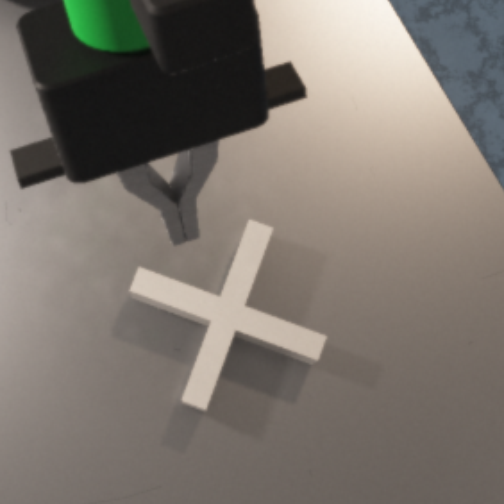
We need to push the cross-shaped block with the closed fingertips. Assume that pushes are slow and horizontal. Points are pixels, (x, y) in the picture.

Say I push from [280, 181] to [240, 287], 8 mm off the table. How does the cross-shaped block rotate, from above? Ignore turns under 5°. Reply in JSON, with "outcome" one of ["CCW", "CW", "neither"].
{"outcome": "neither"}
